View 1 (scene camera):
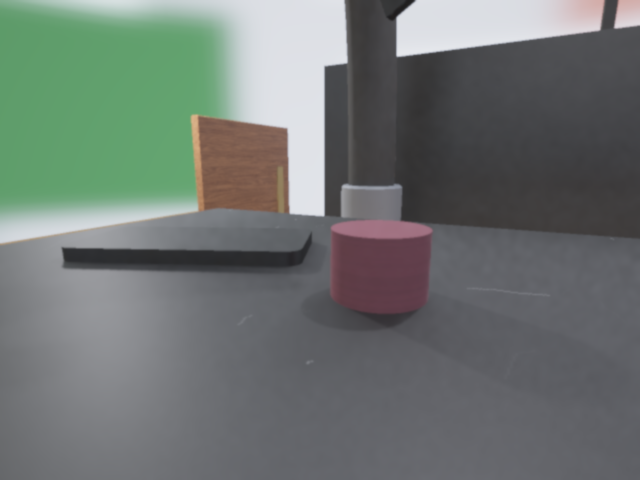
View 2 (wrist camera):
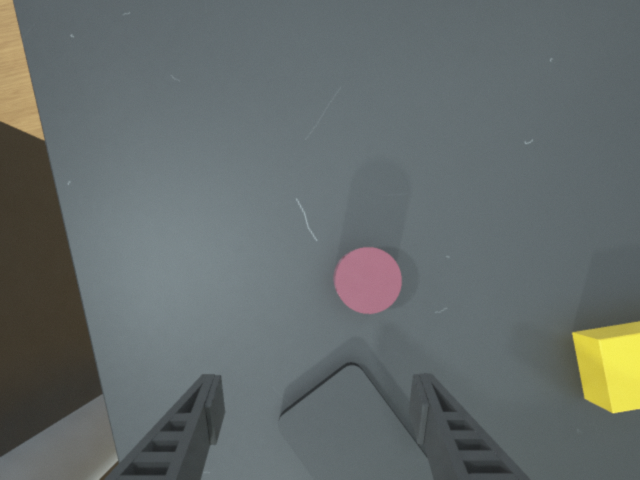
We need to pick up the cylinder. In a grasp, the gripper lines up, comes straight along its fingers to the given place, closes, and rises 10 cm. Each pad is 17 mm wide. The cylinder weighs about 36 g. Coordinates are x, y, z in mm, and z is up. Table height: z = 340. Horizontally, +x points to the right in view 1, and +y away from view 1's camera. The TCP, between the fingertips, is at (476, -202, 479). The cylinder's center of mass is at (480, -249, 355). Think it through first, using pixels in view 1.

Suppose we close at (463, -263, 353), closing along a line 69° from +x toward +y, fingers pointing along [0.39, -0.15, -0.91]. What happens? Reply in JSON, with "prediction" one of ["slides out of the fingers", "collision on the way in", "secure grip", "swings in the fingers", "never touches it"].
Open fingertips: (308, 305) and (362, 255)
Their height above the table: 13 mm
Way in: a finger hits the cylinder at (353, 221).
Answer: {"prediction": "collision on the way in"}
